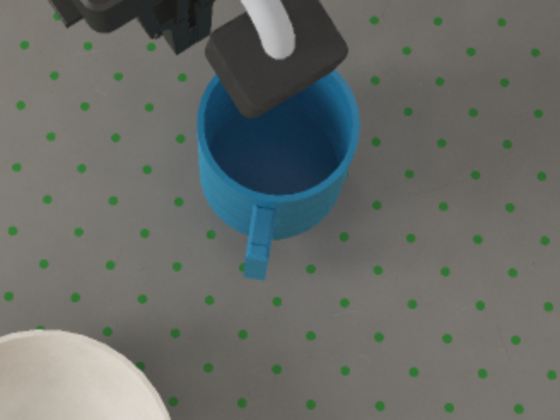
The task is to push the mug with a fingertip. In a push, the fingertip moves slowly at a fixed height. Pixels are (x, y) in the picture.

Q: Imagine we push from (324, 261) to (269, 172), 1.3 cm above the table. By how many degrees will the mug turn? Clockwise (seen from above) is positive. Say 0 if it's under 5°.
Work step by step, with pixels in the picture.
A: In the picture, it goes mostly up.
The center of mass is at (272, 161). Projected to the push's height, it's at (270, 173).
The push's line passes through the center of mass.
Pushing up, through the center of mass, slides it with almost no turn.
Answer: 0
